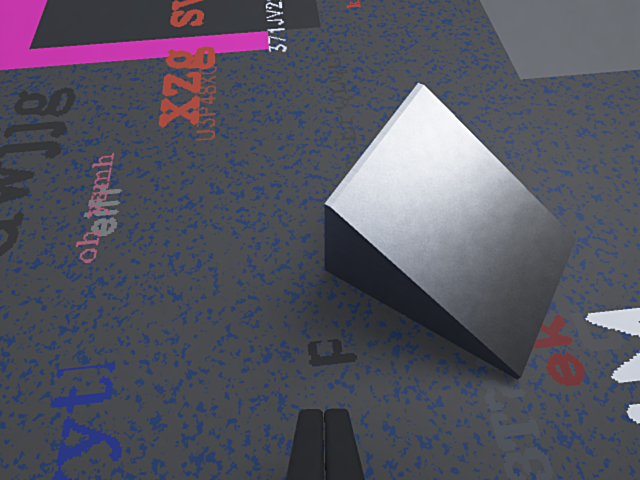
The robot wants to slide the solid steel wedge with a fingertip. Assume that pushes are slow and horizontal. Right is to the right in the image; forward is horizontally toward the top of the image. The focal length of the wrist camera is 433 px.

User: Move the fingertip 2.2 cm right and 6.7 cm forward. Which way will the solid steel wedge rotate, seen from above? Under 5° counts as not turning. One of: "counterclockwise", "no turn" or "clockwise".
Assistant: clockwise
